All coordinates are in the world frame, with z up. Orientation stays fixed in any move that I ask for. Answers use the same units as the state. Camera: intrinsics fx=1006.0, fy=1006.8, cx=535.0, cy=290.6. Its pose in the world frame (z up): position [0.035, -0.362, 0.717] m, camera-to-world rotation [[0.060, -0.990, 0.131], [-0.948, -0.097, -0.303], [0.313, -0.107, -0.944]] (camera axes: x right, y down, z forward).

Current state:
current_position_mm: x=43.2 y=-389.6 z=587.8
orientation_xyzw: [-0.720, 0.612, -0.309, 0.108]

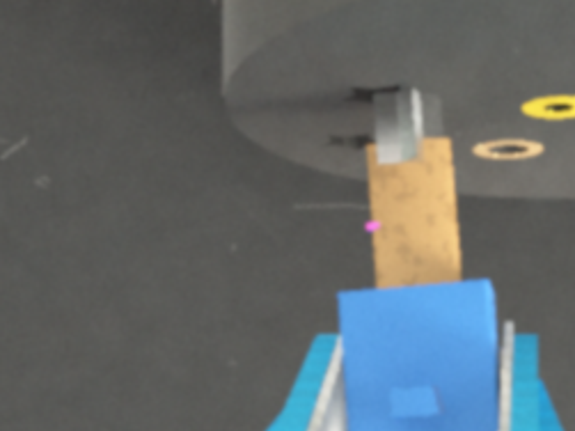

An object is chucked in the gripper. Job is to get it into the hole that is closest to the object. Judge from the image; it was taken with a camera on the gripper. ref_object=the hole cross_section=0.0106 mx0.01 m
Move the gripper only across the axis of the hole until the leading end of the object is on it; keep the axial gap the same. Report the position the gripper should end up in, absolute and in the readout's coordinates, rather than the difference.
x=42.9 y=-386.5 z=586.2
